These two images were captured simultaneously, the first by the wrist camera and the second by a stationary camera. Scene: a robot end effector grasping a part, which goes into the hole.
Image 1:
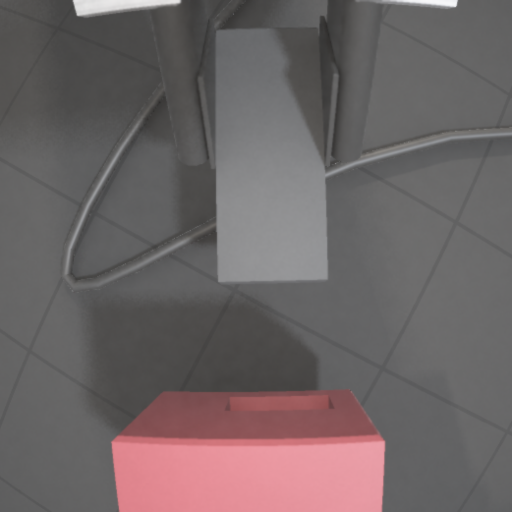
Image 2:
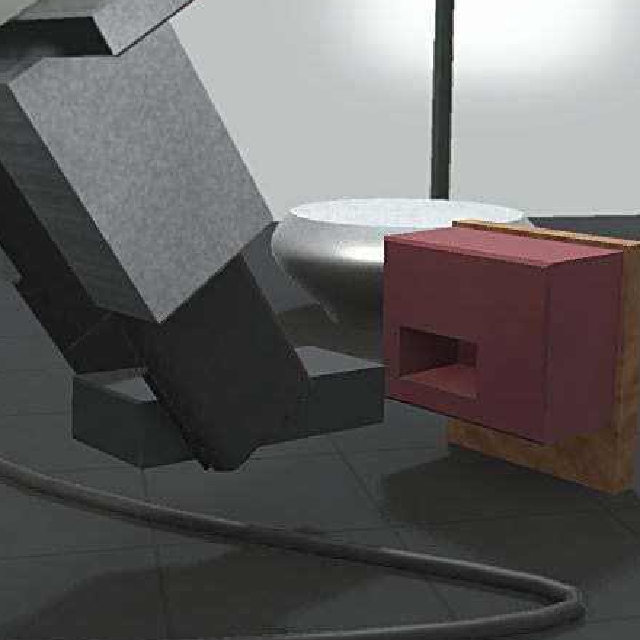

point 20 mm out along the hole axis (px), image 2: (369, 376)
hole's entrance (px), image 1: (279, 403)
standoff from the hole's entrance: 26.6 mm
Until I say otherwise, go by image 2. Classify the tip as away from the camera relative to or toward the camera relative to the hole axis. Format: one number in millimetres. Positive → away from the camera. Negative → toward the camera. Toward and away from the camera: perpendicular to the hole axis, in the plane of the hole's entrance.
-0.8
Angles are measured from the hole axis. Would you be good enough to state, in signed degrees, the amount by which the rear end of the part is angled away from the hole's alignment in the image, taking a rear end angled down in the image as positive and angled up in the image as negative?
-3°
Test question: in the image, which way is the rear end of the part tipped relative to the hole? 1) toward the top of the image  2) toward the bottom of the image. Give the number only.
1
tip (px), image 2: (348, 382)
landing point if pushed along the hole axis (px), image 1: (275, 403)
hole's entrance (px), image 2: (436, 361)
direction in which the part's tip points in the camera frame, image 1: [0.02, 1.00, 0.03]
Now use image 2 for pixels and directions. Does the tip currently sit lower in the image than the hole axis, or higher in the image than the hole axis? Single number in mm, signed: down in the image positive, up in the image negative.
0.3
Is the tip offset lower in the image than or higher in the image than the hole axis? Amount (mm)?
lower, 0.3 mm
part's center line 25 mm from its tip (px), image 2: (248, 398)
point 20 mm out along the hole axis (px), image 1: (277, 312)
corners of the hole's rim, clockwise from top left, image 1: (229, 397), (328, 395), (334, 408), (224, 410)
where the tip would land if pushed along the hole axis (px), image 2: (439, 361)
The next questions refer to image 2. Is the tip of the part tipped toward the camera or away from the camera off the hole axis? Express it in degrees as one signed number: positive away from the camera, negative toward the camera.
1
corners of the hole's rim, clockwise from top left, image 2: (399, 325), (477, 343), (475, 398), (398, 377)
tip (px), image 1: (272, 281)
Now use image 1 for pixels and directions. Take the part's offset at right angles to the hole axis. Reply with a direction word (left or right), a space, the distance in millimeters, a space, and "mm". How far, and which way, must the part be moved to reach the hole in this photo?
right 0.9 mm
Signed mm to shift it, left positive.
-0.9 mm
